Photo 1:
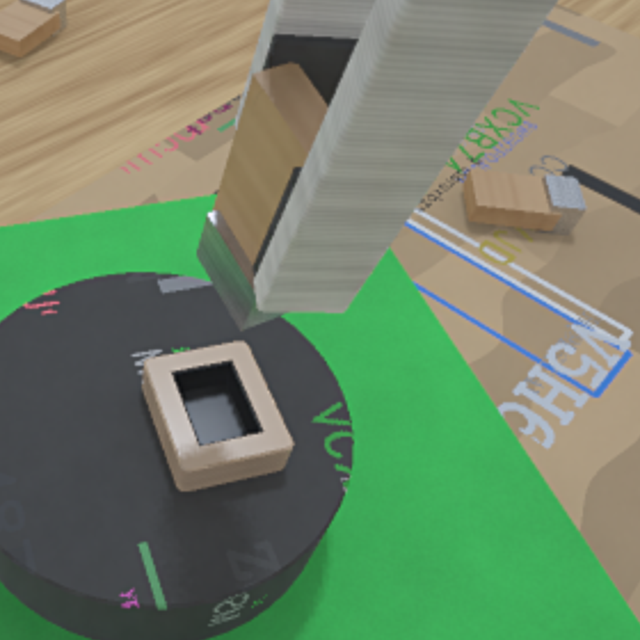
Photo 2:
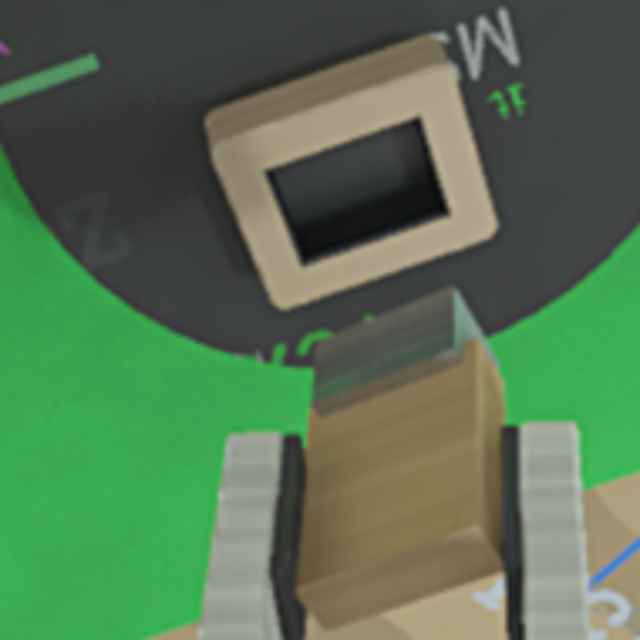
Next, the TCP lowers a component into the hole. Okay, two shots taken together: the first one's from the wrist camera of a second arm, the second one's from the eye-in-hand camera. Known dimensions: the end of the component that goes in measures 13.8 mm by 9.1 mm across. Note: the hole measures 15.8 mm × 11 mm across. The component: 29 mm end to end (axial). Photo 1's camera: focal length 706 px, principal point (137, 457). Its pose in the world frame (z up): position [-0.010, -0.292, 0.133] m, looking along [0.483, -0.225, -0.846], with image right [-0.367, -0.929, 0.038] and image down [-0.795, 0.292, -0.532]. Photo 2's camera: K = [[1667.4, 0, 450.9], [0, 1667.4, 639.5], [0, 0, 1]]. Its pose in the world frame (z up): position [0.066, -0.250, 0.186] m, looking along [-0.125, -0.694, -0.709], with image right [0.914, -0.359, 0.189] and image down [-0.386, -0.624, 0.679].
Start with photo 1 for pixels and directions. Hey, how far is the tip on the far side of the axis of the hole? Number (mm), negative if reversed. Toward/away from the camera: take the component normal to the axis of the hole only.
0.3
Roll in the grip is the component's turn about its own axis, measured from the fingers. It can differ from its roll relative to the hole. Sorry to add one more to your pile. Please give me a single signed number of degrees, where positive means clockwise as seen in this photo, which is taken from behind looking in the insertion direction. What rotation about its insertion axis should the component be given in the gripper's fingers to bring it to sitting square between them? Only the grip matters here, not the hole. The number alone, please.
23.1
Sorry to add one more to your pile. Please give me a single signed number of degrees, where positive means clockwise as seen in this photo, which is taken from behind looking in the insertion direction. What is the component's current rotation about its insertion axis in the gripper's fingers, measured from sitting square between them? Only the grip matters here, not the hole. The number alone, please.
-23.1
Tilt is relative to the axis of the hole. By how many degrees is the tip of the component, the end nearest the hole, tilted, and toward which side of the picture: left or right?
6.2° to the left
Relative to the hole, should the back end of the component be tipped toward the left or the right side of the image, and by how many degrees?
Toward the left side, 6.2 degrees
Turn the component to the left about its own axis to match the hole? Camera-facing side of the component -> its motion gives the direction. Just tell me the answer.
Yes
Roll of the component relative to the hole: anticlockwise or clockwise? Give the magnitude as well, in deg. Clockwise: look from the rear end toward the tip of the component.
Anticlockwise, 11.1 deg
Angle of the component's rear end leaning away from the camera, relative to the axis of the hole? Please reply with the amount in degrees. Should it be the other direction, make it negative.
-10.1
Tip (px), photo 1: (244, 284)
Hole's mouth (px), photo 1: (216, 401)
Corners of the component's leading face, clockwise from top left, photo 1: (197, 257), (248, 240), (292, 310), (240, 330)
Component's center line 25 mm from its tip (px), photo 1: (299, 153)
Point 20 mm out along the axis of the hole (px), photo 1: (233, 323)
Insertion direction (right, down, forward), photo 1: [-0.04, 0.53, 0.85]
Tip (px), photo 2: (408, 348)
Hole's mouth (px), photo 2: (359, 193)
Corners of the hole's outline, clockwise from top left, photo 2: (268, 173), (417, 120), (446, 213), (304, 263)
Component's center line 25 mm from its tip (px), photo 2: (400, 540)
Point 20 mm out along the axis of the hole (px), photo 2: (391, 298)
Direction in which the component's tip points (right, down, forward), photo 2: [0.01, -0.74, 0.68]
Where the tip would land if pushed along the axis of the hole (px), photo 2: (361, 196)
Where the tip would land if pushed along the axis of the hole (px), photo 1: (218, 400)
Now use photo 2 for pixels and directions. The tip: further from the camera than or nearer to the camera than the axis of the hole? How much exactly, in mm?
Further, 0.4 mm
